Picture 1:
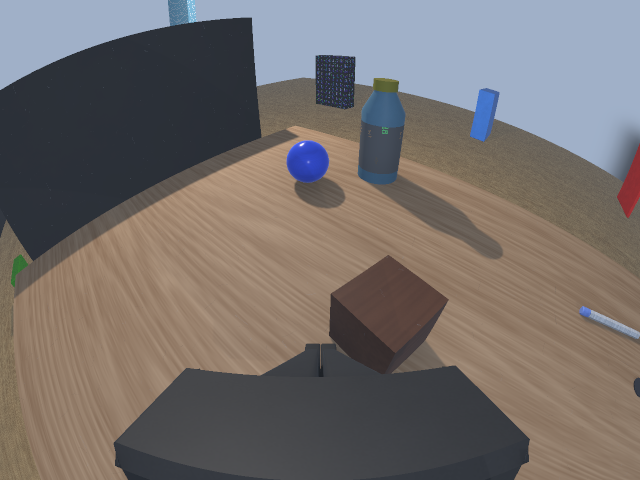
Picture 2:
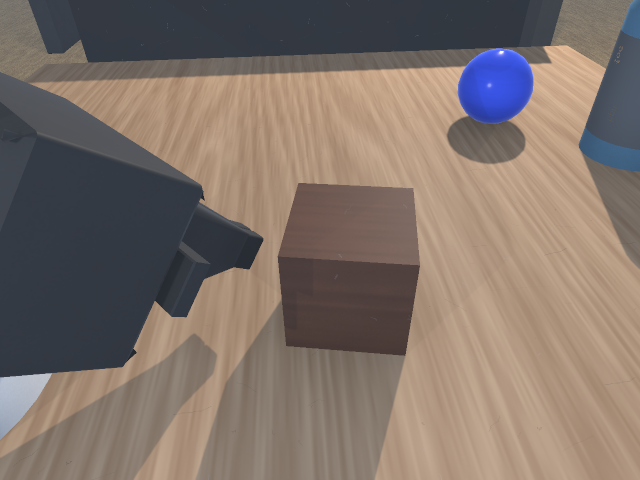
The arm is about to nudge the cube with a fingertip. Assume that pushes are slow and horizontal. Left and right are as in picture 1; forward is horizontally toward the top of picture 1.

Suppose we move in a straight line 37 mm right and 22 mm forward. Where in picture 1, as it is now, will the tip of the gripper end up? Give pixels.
(380, 322)

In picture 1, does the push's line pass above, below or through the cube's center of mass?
Through it

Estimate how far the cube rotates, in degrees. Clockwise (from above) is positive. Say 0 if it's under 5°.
0
